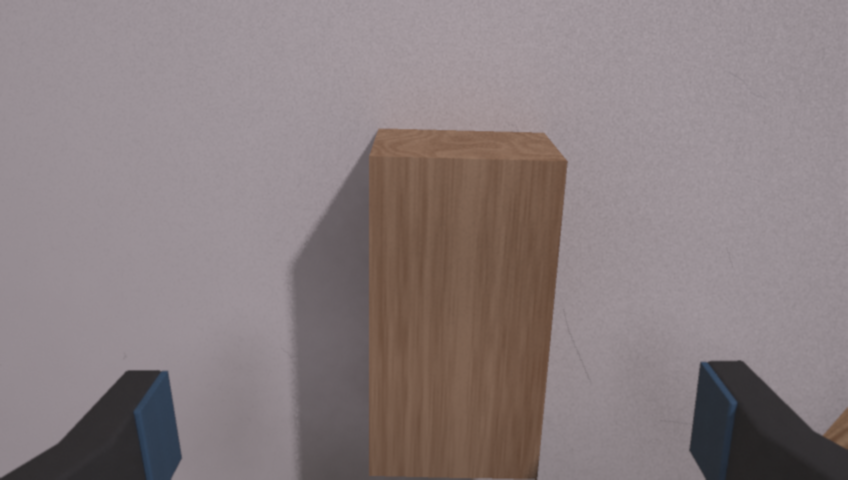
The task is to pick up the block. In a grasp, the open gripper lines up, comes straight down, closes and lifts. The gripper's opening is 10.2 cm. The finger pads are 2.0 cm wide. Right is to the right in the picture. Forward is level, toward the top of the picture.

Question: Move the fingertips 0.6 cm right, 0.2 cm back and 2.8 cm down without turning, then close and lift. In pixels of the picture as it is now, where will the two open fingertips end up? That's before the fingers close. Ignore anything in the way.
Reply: [242, 355] and [677, 348]

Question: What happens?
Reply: The fingers miss it, and close on air.

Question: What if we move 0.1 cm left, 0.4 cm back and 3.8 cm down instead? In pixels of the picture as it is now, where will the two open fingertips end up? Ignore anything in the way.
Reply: [224, 343] and [633, 336]

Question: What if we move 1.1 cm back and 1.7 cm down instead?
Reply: [207, 412] and [660, 405]

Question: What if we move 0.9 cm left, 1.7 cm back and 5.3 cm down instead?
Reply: [214, 357] and [583, 351]

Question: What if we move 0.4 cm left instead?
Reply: [157, 414] and [675, 406]

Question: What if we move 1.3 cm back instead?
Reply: [183, 468] and [685, 461]

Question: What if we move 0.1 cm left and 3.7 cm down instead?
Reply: [221, 329] and [635, 322]

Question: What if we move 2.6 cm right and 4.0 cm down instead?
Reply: [331, 325] and [740, 318]
